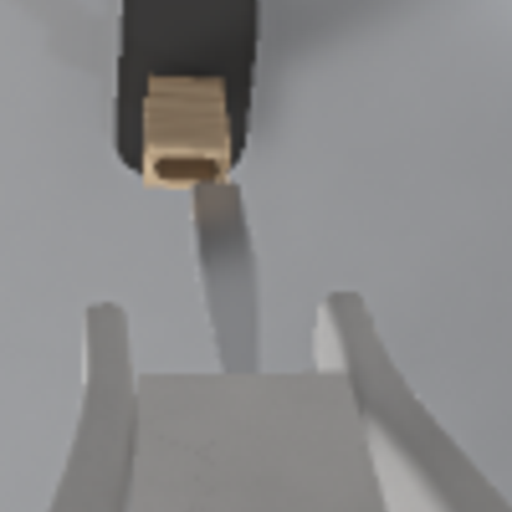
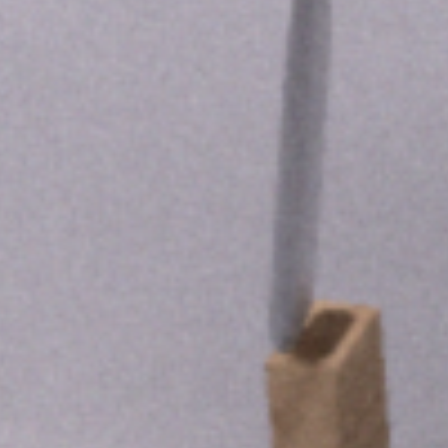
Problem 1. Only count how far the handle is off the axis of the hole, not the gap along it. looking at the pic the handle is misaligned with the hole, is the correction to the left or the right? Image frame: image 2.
to the right
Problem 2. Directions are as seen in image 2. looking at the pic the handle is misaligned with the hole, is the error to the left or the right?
to the left
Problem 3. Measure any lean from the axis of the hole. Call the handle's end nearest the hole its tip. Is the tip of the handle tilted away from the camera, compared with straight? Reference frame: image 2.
Yes
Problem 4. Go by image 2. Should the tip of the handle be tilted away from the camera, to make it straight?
No
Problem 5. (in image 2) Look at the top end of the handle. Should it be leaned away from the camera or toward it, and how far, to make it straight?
Away from the camera, 3 degrees
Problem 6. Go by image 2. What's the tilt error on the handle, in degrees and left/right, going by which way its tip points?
7° left
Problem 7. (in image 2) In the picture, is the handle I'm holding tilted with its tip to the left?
Yes
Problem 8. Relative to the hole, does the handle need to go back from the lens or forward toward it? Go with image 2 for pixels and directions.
Back from the lens, 5 mm.
